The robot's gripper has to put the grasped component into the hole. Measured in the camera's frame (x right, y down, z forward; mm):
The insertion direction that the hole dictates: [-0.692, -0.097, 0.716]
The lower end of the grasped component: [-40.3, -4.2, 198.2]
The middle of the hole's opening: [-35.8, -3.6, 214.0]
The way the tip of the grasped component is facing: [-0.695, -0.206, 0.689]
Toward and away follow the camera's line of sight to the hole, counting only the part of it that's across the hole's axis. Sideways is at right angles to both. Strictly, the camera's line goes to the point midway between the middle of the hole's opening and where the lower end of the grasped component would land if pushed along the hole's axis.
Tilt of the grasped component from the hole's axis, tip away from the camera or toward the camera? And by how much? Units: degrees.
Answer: toward, 2°
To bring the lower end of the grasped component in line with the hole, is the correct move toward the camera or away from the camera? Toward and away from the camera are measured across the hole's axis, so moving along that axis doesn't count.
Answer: away
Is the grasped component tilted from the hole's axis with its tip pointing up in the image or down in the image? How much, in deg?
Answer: up, 6°
